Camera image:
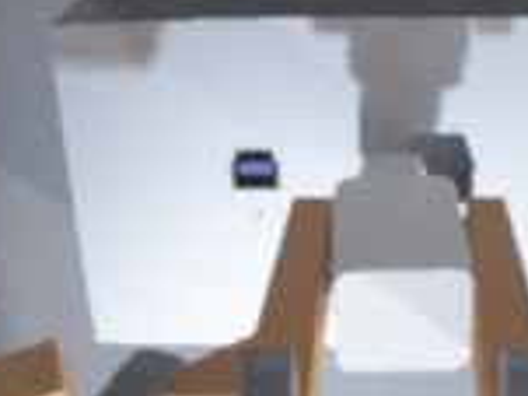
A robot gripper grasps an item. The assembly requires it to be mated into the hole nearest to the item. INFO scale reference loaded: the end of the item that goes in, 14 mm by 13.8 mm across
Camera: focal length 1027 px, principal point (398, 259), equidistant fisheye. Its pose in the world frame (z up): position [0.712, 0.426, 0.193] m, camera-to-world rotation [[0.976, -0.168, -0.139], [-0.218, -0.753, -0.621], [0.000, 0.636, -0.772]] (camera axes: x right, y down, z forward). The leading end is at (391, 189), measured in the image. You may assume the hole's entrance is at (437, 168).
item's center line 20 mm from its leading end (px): (396, 242)
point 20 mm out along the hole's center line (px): (441, 217)
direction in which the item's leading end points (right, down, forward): [-0.04, -0.49, 0.87]
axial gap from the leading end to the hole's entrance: 8 mm
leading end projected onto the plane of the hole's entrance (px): (392, 171)
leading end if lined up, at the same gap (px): (438, 186)
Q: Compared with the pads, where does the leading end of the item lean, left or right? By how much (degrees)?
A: 2.6° left
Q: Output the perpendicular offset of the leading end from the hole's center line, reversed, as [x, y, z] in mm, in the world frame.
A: [8.4, -1.3, -0.1]
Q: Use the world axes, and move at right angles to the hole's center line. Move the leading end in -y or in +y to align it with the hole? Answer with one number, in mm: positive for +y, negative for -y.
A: -1
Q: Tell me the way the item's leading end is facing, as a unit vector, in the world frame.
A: [-0.08, -0.16, -0.98]
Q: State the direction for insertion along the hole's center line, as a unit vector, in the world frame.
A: [-0.04, -0.17, -0.99]
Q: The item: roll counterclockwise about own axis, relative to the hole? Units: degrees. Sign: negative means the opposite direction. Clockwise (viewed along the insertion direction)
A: 0.0
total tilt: 2.6°
